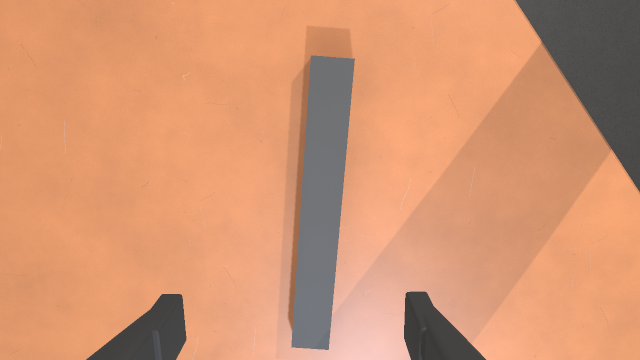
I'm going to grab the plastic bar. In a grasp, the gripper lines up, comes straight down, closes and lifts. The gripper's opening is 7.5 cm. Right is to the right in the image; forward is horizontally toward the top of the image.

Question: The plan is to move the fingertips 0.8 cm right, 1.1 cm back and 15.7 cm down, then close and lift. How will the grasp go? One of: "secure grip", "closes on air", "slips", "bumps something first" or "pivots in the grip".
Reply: secure grip
